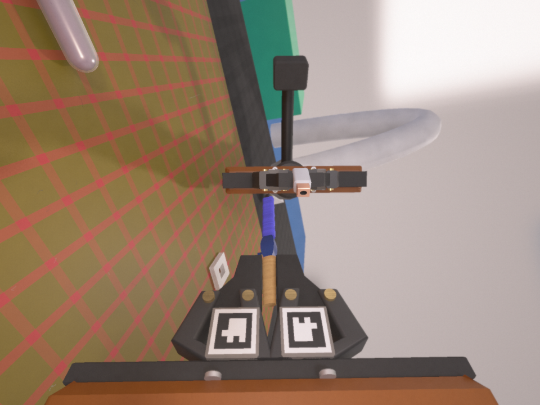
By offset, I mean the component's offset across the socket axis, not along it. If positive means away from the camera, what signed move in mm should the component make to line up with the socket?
+5.7 mm

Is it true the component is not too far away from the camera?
Yes

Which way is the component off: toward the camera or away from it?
Toward the camera, 5.7 mm.

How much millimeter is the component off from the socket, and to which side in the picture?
22.6 mm to the left
